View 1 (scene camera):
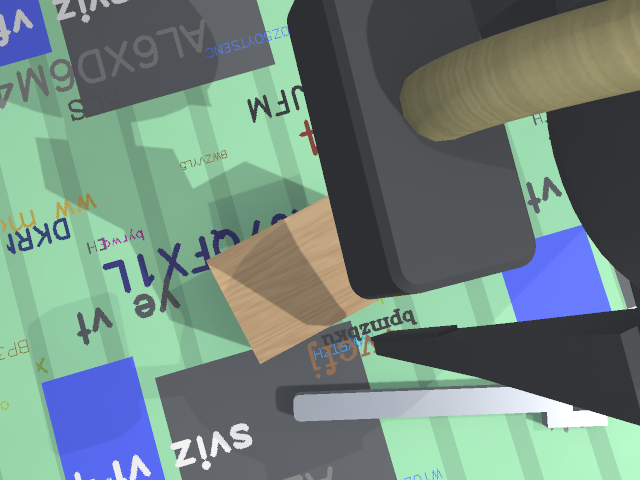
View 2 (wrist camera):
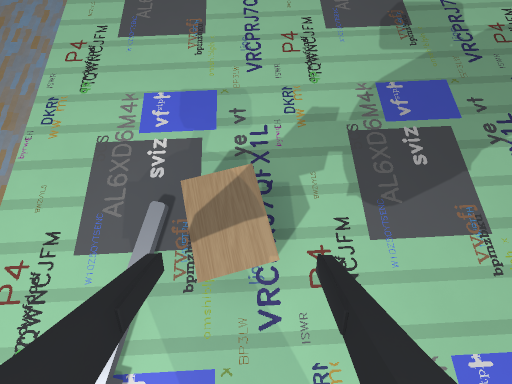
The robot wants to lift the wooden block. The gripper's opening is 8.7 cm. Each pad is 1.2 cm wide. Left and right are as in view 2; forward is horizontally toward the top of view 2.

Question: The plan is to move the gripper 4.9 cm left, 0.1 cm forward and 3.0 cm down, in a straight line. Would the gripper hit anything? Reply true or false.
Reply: true

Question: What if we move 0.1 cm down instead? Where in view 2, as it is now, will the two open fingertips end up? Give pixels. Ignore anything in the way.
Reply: [164, 261] and [315, 262]
